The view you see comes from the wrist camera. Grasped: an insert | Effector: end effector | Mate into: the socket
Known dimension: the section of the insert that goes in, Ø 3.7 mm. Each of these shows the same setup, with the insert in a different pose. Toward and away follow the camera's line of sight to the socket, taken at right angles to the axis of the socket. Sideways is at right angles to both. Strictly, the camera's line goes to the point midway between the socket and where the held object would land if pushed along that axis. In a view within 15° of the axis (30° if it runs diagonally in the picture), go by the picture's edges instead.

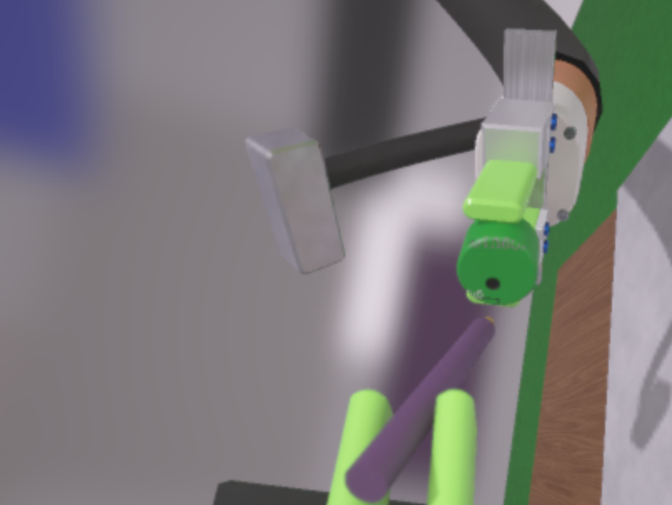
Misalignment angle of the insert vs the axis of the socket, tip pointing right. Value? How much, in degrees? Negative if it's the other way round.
+10
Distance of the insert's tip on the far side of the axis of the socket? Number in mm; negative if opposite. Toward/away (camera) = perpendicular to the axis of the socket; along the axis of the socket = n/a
+4.0
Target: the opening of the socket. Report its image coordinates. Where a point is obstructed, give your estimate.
(492, 283)
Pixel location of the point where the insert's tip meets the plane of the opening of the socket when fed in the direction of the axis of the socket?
(493, 295)

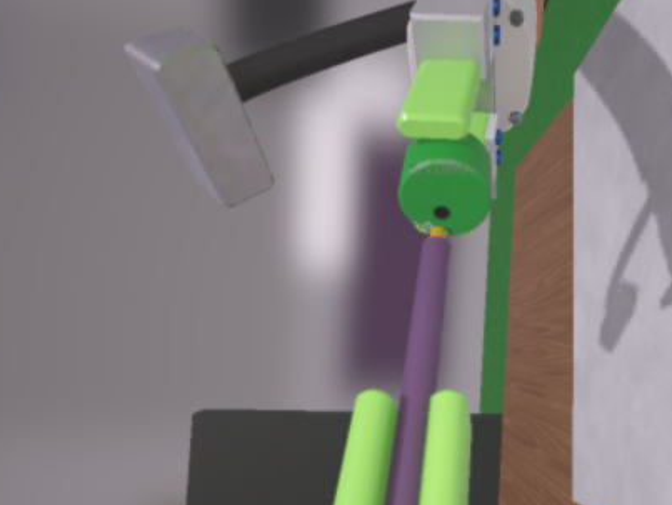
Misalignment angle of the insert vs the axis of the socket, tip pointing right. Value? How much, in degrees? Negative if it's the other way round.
+1
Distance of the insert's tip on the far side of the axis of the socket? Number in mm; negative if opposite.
-1.6
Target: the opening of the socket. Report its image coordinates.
(441, 213)
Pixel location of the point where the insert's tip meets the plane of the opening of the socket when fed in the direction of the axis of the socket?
(441, 207)

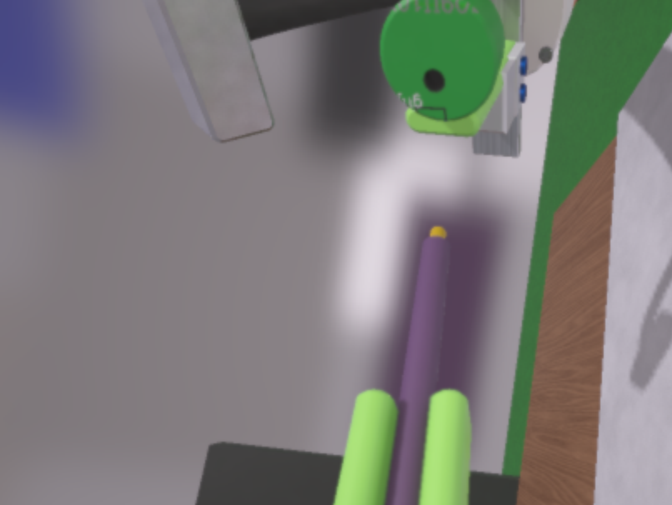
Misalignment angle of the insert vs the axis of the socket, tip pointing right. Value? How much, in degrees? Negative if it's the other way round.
-8
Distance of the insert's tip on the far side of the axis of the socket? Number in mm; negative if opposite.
+31.8
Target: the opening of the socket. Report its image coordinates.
(434, 80)
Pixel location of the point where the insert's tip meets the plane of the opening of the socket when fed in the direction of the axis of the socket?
(440, 227)

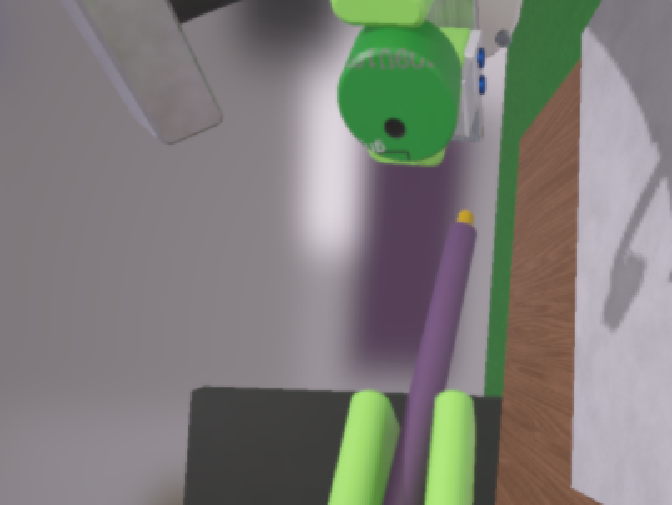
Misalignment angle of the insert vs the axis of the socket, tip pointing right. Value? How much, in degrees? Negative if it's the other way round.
+5
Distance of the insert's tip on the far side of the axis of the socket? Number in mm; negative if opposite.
+18.0
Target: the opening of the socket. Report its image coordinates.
(394, 128)
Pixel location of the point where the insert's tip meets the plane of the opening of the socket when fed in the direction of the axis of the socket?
(466, 212)

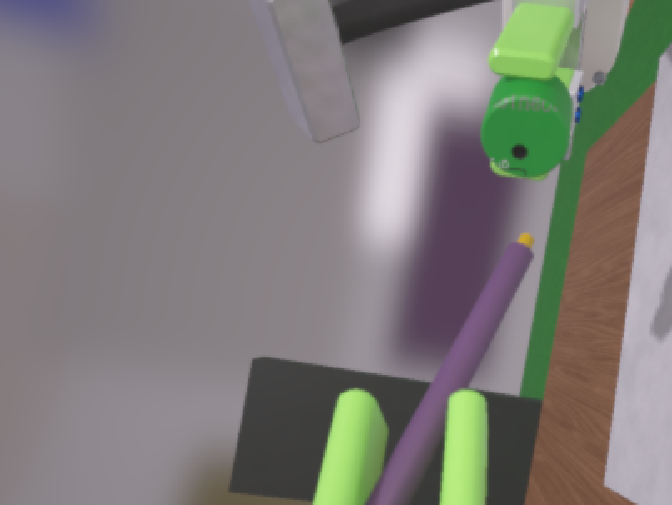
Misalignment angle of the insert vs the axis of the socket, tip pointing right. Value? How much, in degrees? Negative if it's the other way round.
+13
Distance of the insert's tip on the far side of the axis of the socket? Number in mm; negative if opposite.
+3.9
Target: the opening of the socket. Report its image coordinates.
(519, 152)
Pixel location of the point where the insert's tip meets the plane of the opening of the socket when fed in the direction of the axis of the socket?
(539, 168)

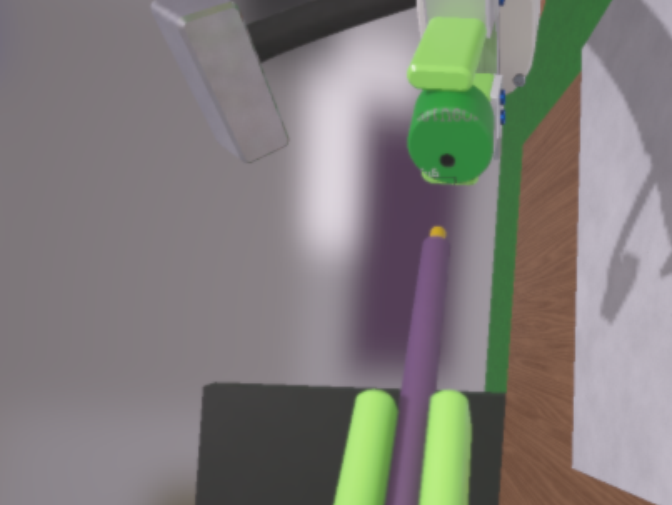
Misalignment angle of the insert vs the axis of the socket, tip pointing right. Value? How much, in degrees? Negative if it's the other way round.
0
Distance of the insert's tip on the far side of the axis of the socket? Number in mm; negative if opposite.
0.0
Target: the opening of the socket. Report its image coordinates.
(447, 160)
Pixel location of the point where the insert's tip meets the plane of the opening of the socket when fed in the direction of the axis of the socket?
(447, 160)
